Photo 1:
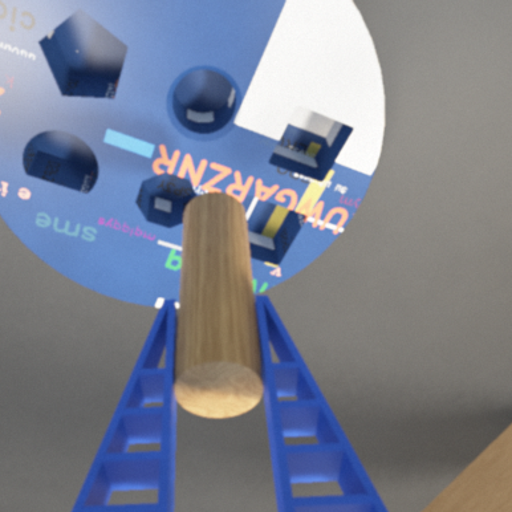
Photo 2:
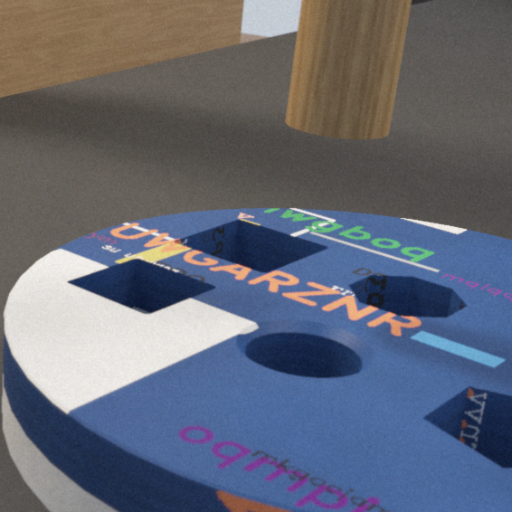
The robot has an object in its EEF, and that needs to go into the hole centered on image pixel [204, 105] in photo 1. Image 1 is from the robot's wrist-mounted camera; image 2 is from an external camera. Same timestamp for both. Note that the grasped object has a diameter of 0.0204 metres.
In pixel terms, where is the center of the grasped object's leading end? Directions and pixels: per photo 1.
[214, 219]

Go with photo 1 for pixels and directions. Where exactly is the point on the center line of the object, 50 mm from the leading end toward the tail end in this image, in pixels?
[217, 327]

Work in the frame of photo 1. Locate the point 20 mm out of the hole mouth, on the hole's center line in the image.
[205, 129]

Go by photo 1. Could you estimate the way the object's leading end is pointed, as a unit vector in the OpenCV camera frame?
[0.00, -0.69, 0.72]

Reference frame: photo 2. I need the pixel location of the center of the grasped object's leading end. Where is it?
[336, 126]

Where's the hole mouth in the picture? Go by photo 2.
[304, 347]

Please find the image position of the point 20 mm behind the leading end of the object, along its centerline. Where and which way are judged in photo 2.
[352, 25]

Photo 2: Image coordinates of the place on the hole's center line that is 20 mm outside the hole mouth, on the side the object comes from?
[316, 250]

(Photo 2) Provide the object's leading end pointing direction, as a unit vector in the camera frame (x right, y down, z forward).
[-0.07, 0.93, 0.36]

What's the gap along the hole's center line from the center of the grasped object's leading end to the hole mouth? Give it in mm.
38.9 mm

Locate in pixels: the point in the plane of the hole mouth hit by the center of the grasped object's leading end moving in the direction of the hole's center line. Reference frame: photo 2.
[313, 306]

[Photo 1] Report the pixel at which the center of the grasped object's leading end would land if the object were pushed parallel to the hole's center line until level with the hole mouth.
[211, 162]

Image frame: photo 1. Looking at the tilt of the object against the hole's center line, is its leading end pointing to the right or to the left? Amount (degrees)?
right, 1°

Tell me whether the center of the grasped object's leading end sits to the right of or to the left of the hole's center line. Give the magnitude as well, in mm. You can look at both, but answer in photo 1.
right, 1.6 mm

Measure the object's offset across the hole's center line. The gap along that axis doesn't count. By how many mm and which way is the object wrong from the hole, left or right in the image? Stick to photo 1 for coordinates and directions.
1.6 mm right

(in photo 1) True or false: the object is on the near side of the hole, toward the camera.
False
